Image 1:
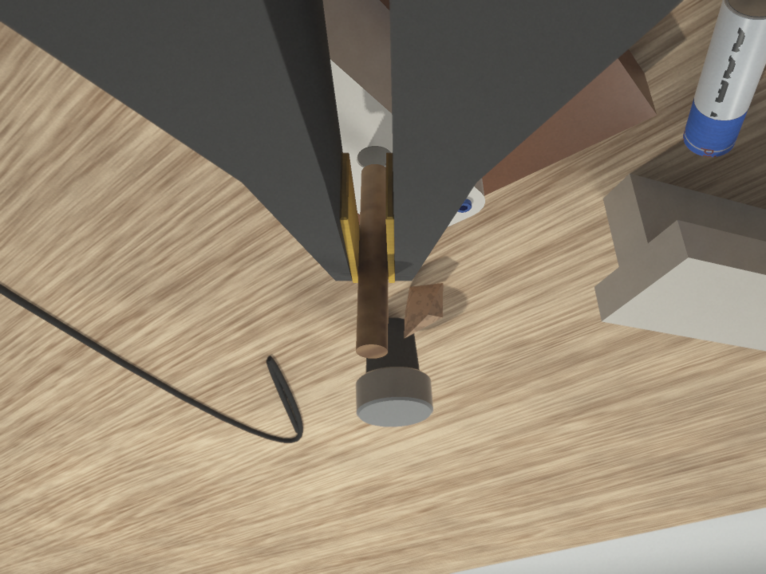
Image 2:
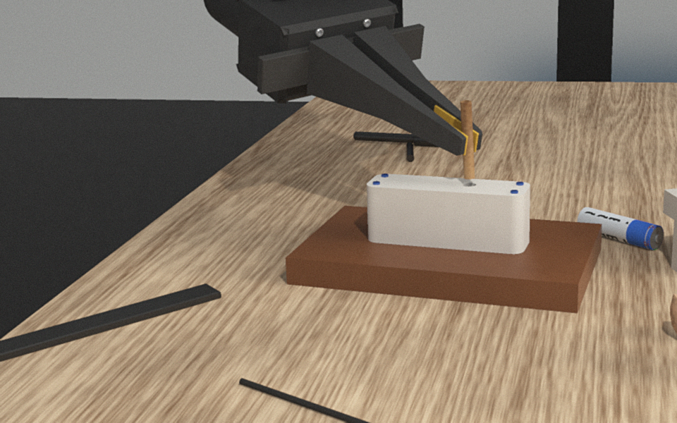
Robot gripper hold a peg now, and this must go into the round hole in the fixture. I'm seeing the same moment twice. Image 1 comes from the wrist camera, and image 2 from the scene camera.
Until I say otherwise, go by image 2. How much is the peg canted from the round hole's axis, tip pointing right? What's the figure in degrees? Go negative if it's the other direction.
2

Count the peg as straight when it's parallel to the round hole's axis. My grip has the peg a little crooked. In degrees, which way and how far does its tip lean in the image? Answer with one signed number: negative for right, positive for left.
-2°

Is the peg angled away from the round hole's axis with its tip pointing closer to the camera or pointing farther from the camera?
farther

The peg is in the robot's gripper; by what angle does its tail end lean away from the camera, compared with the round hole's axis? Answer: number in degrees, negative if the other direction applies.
-2
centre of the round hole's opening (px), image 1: (374, 158)
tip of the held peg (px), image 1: (375, 173)
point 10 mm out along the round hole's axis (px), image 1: (376, 195)
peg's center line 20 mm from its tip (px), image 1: (373, 252)
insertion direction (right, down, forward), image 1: [-0.04, -0.86, 0.51]
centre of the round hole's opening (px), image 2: (469, 184)
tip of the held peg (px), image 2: (469, 177)
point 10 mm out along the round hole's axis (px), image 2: (468, 166)
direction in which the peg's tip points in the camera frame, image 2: [0.08, 0.94, 0.33]
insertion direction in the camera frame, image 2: [0.04, 0.95, 0.31]
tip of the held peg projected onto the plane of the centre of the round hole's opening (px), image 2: (469, 184)
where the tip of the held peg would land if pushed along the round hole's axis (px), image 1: (374, 158)
